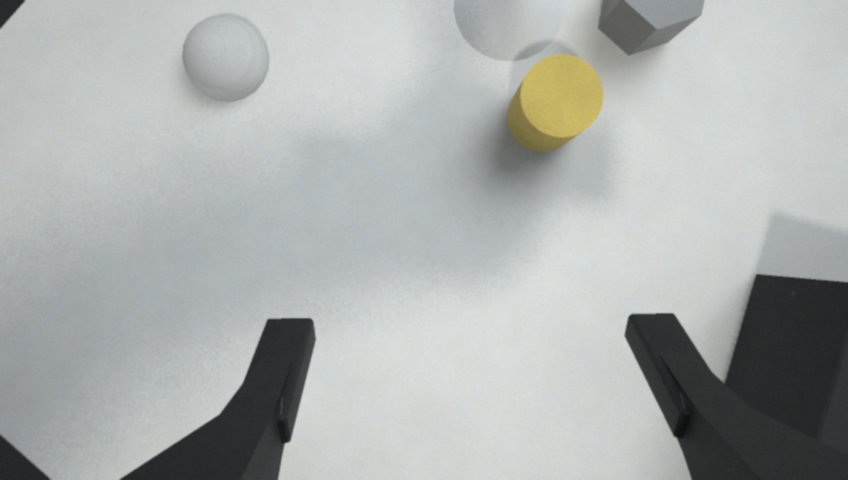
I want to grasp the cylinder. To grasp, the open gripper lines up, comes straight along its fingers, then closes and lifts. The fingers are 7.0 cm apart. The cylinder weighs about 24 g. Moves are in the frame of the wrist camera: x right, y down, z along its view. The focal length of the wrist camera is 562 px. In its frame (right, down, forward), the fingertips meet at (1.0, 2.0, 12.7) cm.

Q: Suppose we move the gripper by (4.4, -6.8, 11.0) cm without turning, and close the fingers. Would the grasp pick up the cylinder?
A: Yes.

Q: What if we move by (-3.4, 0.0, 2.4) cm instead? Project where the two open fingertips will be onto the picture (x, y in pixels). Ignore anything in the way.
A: (206, 315) and (468, 311)

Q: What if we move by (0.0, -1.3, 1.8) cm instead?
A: (328, 266) and (600, 263)

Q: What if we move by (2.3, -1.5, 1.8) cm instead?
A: (418, 261) and (689, 257)

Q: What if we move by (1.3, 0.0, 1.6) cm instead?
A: (377, 319) and (653, 315)

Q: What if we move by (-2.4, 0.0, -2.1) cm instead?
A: (165, 346) and (537, 341)

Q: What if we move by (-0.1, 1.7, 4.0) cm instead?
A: (336, 363) and (572, 360)

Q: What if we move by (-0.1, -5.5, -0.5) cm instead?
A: (307, 79) and (631, 74)
